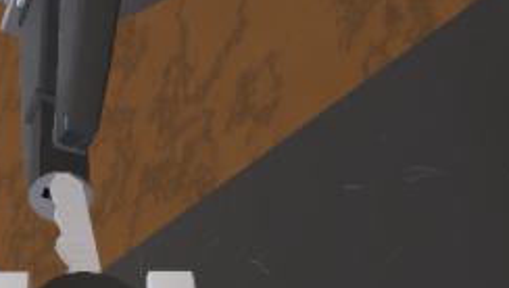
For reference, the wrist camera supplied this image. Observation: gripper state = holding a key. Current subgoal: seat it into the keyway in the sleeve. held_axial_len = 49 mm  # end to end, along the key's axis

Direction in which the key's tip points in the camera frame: [-0.15, -0.72, 0.68]
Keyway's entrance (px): (60,197)

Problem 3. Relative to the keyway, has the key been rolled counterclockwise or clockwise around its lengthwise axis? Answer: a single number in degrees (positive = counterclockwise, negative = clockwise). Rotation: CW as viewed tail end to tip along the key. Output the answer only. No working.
+14.3
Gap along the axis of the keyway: 1.7 mm
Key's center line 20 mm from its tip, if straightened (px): (63,243)

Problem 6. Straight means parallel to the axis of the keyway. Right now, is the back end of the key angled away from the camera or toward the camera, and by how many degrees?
Away from the camera, 2.6 degrees

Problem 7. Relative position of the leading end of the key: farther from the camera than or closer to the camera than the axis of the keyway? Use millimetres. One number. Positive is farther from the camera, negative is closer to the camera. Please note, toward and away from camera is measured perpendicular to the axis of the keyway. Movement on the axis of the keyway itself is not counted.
-6.5

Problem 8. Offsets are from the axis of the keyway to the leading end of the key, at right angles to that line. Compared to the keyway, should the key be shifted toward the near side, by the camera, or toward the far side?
Toward the far side, 6.5 mm.
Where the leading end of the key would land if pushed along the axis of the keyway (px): (61,171)
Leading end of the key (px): (61,177)

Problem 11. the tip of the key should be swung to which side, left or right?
right

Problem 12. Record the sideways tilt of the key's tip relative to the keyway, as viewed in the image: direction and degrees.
Left, 6.4°
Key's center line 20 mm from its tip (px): (75,246)
